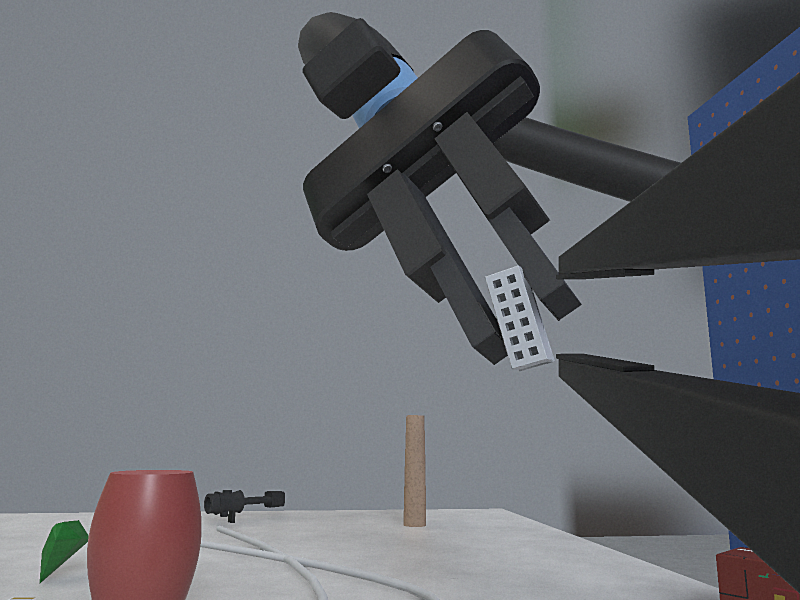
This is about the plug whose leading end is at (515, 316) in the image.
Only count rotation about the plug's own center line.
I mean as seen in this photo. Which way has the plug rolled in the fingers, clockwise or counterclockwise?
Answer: clockwise
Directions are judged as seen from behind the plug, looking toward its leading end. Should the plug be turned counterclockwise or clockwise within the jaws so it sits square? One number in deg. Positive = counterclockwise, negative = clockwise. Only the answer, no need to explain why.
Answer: -18
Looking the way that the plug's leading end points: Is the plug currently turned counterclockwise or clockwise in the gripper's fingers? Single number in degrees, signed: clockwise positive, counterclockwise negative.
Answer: -18
